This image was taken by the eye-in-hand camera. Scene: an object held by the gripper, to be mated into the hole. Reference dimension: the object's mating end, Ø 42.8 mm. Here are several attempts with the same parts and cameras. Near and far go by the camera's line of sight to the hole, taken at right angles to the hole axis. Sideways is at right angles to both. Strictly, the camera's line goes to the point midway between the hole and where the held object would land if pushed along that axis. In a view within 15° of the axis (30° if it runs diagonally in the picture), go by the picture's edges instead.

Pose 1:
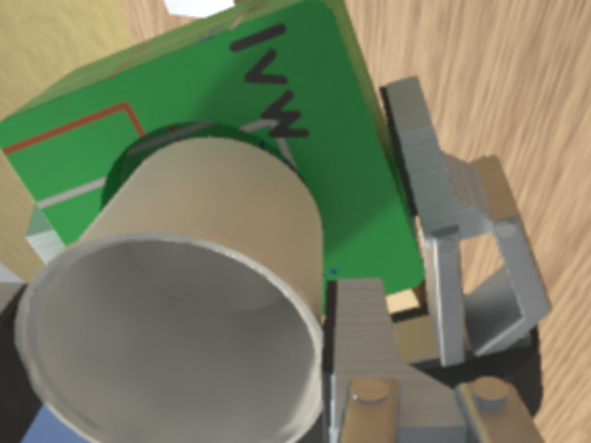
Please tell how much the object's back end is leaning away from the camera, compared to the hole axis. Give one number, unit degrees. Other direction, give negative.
4
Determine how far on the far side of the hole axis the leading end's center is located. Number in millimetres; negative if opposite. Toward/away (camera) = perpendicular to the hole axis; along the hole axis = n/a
-2.3
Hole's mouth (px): [210, 228]
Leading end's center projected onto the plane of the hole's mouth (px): [225, 224]

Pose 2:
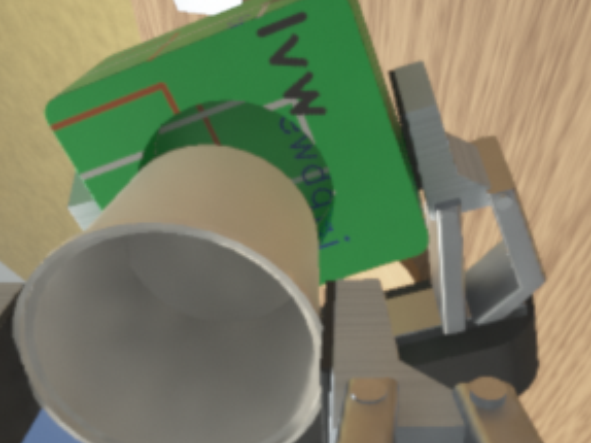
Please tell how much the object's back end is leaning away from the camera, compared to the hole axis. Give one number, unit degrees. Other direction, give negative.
0
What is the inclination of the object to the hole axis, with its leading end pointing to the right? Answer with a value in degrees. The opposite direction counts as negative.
0
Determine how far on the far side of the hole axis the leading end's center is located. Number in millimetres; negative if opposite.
0.4
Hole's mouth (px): [236, 198]
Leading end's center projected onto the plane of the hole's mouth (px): [234, 199]

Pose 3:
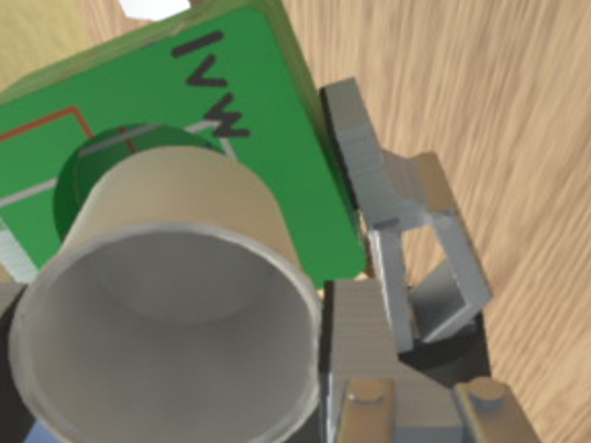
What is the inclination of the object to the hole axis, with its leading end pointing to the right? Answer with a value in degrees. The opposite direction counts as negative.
-7
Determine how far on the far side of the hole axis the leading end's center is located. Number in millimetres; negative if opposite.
-5.2
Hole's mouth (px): [160, 225]
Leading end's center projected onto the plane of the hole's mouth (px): [195, 217]

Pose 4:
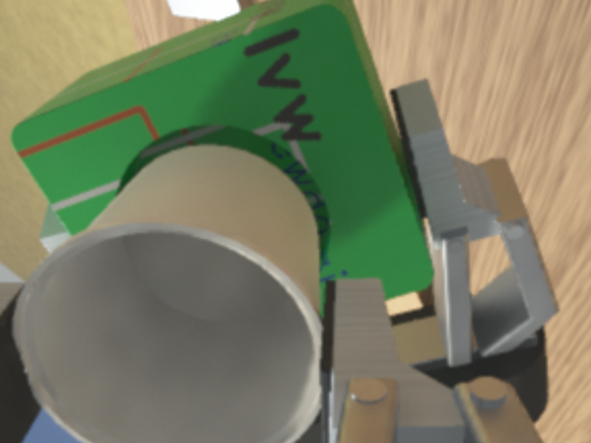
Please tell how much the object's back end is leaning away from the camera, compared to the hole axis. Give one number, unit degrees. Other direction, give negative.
0
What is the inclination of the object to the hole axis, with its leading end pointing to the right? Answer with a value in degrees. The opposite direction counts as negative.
0
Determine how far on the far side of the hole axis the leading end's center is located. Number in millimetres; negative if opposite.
0.0
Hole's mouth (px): [223, 230]
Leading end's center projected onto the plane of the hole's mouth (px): [223, 230]

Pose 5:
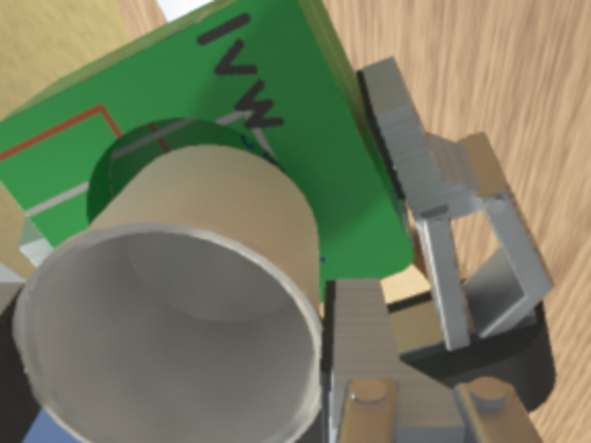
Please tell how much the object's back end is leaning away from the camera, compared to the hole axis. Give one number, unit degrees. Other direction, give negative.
0
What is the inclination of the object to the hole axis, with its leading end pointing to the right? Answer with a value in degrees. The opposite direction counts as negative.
0
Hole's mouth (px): [196, 224]
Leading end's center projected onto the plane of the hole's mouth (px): [223, 230]
